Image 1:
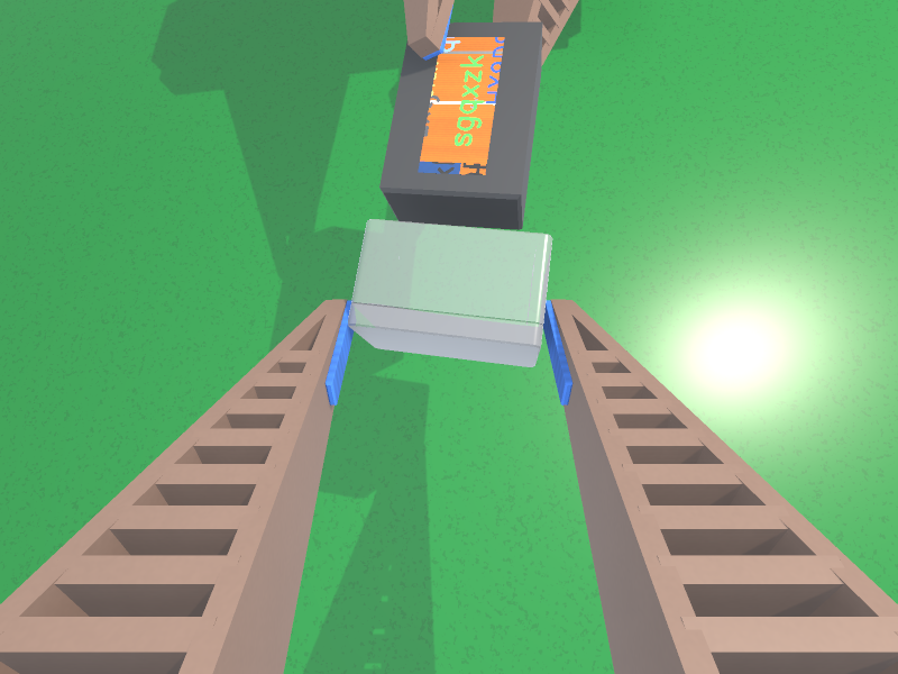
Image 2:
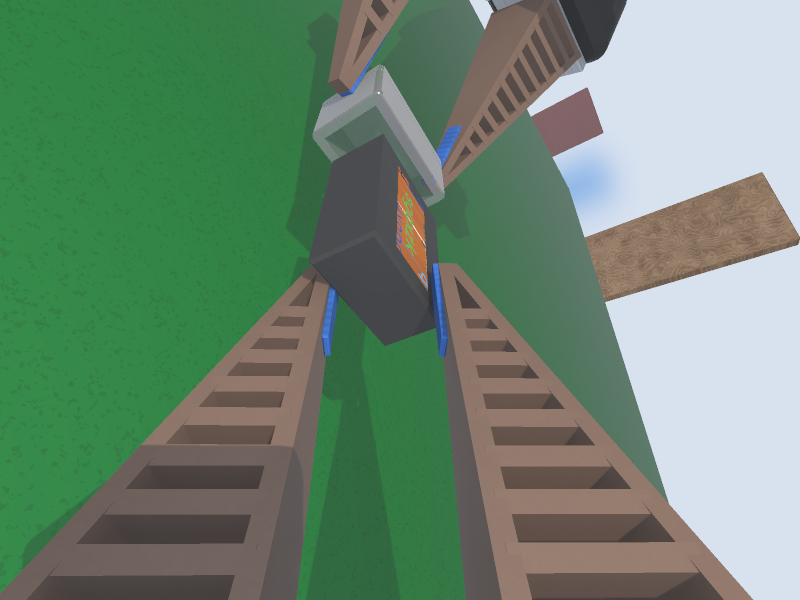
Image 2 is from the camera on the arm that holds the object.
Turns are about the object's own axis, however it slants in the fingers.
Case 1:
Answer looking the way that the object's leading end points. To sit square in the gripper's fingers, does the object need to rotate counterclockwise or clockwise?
clockwise

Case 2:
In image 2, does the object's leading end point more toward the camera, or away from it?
away
